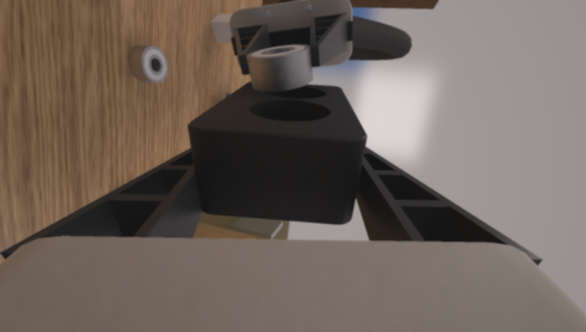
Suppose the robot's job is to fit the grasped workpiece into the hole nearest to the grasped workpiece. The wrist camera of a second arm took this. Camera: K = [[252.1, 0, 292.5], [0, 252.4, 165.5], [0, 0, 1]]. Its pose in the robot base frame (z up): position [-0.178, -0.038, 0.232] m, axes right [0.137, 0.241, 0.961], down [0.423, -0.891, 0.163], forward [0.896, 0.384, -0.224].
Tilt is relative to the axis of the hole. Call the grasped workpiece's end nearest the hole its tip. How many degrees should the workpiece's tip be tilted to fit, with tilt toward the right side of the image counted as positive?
-10°

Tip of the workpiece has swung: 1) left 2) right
2

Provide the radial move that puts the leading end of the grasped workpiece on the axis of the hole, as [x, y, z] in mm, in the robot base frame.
[0.8, 1.0, 8.0]

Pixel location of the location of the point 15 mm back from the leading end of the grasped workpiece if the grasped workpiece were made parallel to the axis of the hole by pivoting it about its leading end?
[283, 54]

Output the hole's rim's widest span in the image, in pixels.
61 px

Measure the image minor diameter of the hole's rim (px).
12 px

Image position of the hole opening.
[295, 91]

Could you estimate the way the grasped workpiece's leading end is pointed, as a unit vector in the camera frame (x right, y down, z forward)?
[0.12, 0.83, 0.54]

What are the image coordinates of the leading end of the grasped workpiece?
[282, 81]

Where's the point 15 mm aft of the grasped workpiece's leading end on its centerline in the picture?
[278, 54]

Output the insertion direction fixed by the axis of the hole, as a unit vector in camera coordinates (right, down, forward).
[-0.04, 0.89, 0.46]

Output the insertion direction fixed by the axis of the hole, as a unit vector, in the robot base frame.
[0.78, -0.63, 0.00]

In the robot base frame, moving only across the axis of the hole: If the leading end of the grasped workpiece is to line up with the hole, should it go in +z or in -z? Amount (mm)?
+z, 8.0 mm

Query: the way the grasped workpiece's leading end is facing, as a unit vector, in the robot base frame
[0.85, -0.50, 0.13]

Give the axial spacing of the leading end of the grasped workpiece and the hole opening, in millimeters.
5.2 mm

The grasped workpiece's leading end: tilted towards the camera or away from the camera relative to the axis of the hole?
Away

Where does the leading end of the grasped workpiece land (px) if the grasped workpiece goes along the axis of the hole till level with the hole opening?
[282, 90]

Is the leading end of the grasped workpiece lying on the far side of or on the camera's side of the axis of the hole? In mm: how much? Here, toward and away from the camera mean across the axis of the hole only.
Unclear from this view: somewhere between 2.0 mm to the camera's side and 11.0 mm to the far side. I'd look again from closer, or from another side.

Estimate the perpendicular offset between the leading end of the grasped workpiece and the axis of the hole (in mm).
8.1 mm
